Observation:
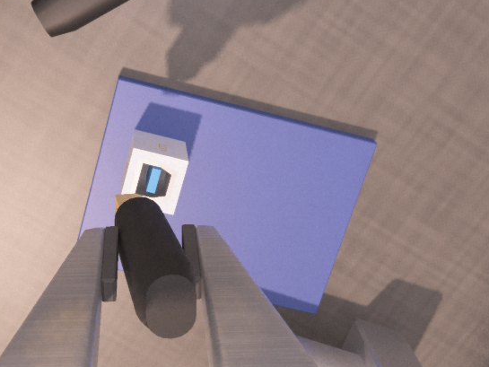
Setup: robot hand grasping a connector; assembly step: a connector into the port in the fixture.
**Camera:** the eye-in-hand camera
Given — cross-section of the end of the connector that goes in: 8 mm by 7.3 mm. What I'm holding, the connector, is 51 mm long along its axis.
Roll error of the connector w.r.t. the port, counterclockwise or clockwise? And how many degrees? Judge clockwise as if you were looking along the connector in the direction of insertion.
Counterclockwise, 16°

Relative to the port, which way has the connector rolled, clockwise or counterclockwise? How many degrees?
Counterclockwise, 16°

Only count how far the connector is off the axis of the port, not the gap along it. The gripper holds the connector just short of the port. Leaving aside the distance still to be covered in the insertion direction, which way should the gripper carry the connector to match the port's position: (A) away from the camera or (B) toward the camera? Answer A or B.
A

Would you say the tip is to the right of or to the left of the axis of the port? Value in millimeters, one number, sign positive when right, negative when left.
-5.1

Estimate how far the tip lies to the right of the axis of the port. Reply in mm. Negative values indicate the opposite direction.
-5.1

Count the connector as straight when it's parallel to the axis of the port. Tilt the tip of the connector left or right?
Right

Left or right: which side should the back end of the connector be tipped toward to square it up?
Left

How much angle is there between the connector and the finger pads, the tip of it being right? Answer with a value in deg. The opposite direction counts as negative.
-8

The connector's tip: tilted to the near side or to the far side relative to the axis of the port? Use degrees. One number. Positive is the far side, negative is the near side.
+6

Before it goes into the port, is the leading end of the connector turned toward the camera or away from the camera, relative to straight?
away
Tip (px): (132, 210)
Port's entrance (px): (153, 181)
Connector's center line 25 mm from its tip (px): (147, 249)
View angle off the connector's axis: 18°
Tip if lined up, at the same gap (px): (155, 221)
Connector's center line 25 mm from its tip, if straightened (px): (130, 263)
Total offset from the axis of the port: 5.7 mm
